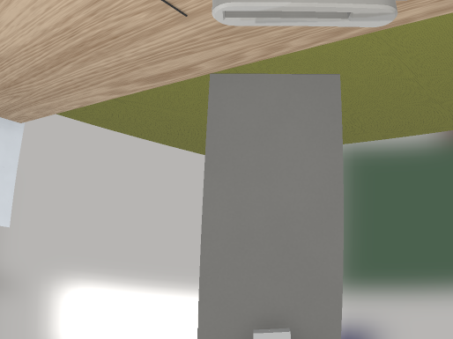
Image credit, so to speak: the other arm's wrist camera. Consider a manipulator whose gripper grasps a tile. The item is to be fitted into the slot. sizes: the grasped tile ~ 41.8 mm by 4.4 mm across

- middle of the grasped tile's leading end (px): (275, 75)
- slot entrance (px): (288, 16)
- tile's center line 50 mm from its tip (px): (272, 234)
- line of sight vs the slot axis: 61°
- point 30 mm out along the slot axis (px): (292, 101)
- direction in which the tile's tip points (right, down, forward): [0.03, -0.94, 0.35]
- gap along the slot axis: 20.4 mm
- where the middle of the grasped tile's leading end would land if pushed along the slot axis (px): (273, 20)
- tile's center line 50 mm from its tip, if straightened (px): (277, 234)
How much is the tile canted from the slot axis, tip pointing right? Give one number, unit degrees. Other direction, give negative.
2
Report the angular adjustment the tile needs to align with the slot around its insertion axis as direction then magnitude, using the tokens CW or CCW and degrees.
CW 4
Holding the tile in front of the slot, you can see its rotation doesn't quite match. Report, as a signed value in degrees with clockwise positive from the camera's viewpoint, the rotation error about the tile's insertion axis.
-4 degrees
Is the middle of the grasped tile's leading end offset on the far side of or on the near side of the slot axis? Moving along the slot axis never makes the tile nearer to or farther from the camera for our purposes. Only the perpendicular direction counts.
far side
